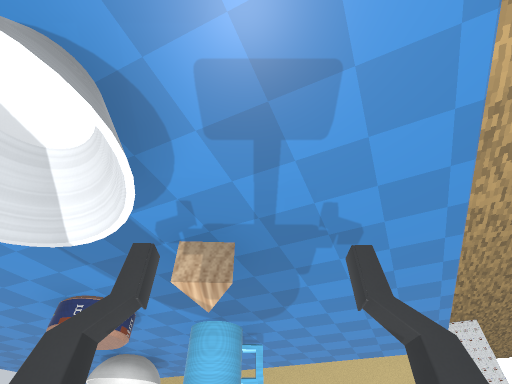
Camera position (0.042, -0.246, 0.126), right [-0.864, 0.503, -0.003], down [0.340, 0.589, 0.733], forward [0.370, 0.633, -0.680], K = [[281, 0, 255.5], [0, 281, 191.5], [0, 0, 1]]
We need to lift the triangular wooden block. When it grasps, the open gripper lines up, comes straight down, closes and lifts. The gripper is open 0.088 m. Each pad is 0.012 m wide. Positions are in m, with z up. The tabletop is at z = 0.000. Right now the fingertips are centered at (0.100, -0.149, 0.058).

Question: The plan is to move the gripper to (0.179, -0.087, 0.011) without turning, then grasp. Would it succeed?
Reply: Yes

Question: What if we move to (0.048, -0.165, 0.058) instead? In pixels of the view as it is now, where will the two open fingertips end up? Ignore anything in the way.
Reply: (232, 189) and (479, 192)

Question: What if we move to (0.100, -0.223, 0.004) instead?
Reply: (61, 59) and (269, 62)
